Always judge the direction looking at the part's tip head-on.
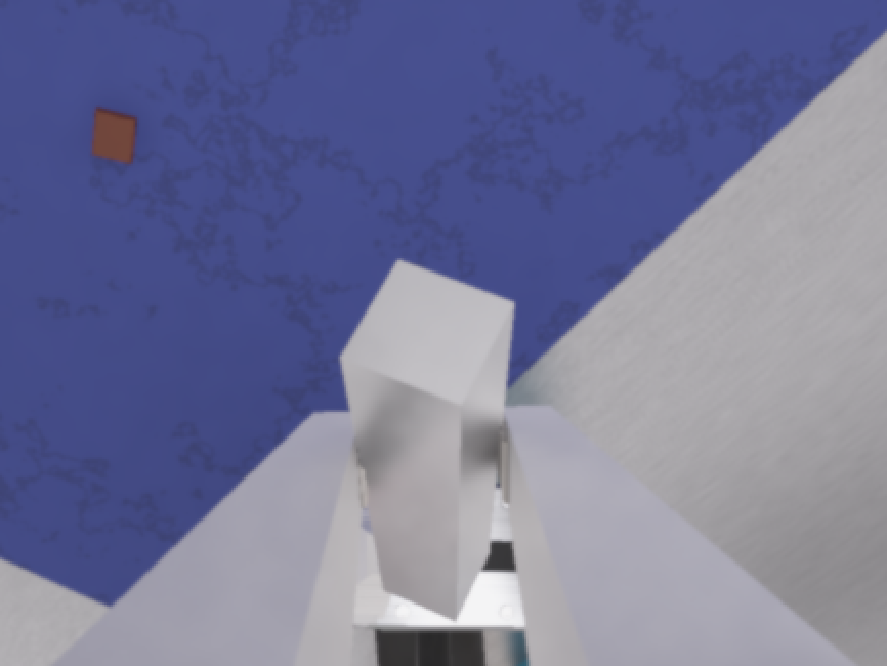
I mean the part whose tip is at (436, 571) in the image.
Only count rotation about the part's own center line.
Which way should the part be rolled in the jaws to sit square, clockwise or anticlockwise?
clockwise
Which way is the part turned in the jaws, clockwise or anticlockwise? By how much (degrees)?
anticlockwise, 27°
